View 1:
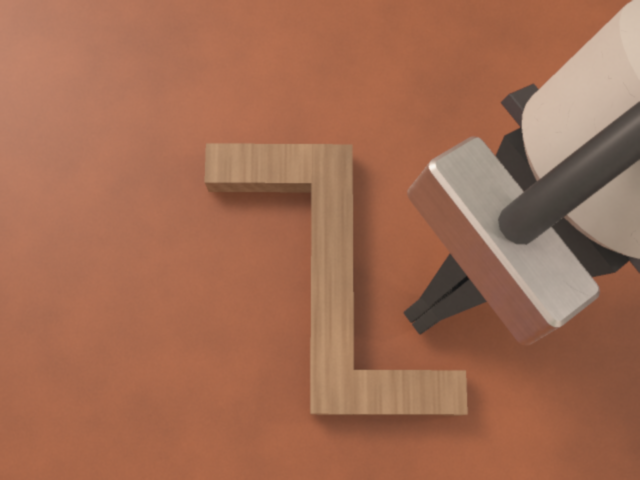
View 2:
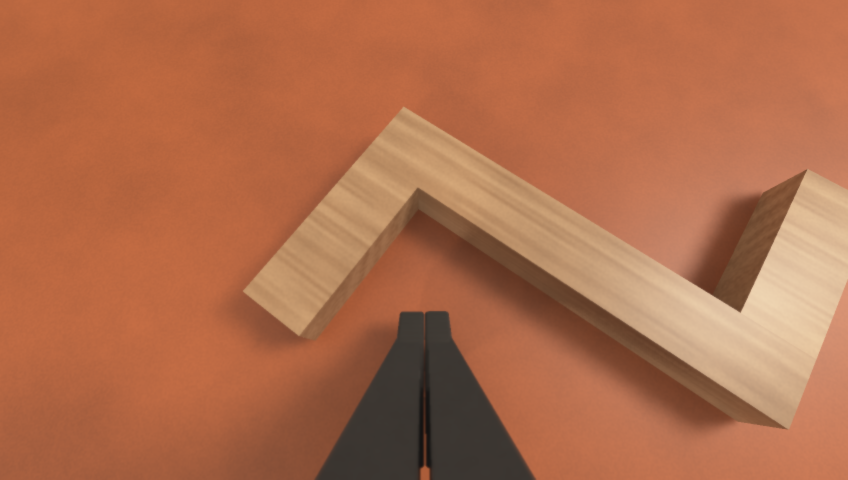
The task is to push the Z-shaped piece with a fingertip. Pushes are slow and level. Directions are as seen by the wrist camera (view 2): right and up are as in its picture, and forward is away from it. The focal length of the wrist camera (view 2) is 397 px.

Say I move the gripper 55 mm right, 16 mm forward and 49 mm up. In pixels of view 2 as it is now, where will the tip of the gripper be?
[596, 175]

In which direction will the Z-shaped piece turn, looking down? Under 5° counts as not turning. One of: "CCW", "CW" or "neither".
CW

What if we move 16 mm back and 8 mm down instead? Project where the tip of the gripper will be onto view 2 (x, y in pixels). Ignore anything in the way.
[424, 395]

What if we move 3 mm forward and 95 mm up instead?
[424, 7]

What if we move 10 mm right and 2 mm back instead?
[459, 344]

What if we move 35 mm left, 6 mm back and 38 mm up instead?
[288, 203]
